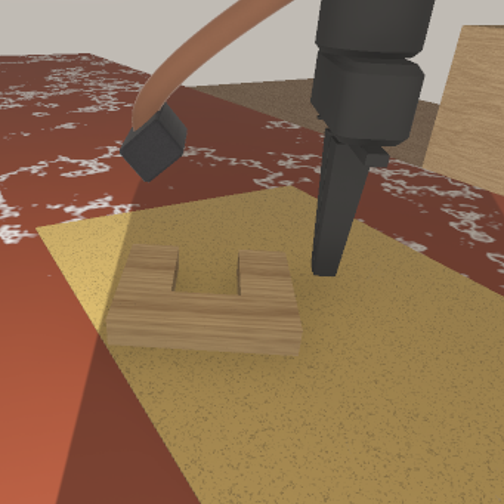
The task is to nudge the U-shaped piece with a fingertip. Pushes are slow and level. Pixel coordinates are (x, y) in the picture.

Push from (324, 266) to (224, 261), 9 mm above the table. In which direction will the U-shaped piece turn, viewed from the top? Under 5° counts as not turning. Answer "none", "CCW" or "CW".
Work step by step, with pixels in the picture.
In the picture, it goes mostly left.
The center of mass is at (205, 298).
The push's line passes above the center of mass.
Pushing left, above the center of mass, turns it counterclockwise.
Answer: CCW
